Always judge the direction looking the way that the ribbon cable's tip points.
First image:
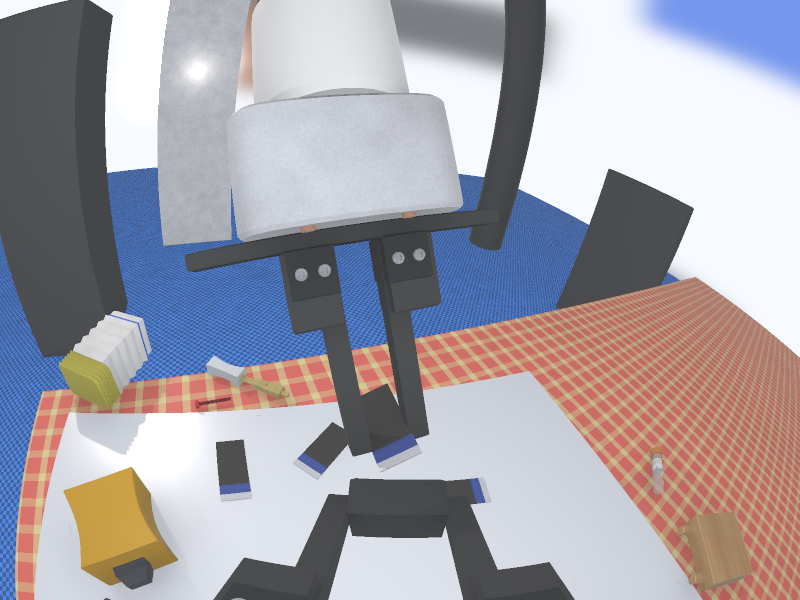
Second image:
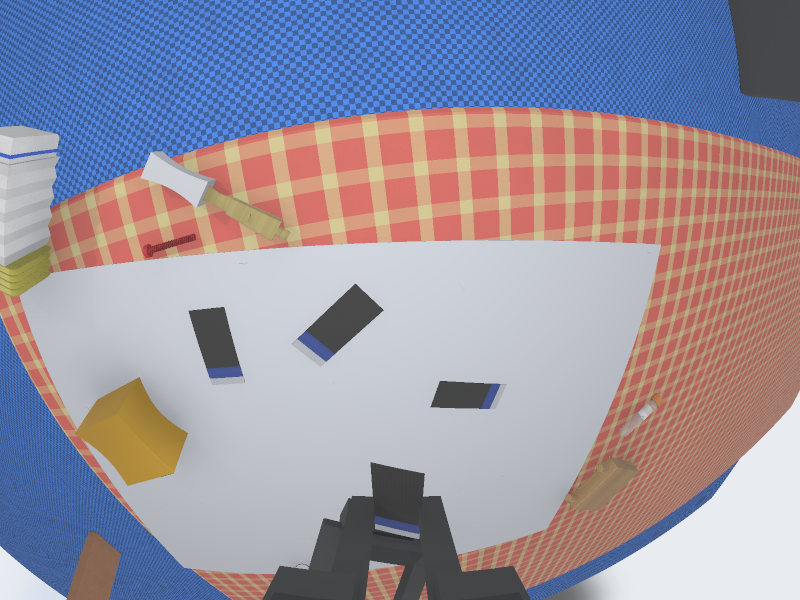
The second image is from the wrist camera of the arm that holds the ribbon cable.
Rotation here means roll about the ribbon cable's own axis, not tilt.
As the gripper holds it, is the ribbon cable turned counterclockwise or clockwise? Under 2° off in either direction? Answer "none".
Clockwise
